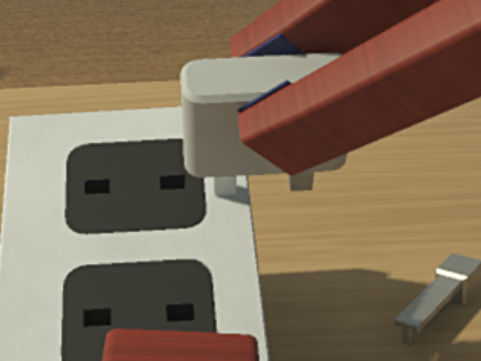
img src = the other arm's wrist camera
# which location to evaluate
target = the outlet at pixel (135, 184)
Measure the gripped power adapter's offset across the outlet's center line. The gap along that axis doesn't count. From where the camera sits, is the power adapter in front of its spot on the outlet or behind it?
in front
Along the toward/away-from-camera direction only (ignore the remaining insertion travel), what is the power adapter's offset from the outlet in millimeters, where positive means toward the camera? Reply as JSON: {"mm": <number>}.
{"mm": 2.5}
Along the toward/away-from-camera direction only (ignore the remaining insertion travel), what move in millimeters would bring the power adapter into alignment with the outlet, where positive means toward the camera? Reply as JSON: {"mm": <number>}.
{"mm": -2.5}
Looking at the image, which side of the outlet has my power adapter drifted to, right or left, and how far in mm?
Right, 37.1 mm
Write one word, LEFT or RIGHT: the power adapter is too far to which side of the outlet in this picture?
RIGHT
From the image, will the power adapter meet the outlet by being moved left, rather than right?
Yes
